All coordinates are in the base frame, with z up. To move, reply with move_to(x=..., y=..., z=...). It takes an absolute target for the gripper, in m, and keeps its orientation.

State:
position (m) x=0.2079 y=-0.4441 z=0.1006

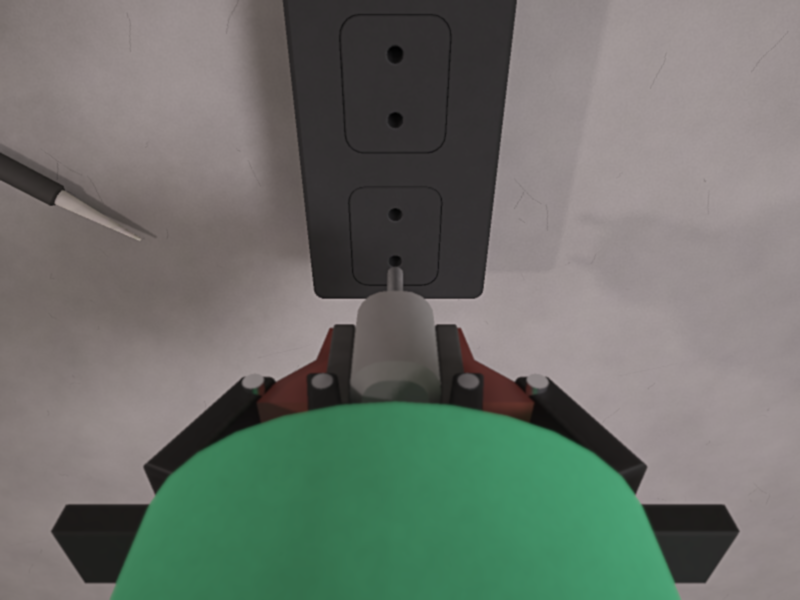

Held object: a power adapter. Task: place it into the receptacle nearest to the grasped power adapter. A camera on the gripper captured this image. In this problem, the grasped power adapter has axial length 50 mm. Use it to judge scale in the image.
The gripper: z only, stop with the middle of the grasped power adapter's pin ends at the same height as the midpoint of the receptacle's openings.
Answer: move_to(x=0.2079, y=-0.4441, z=0.0635)
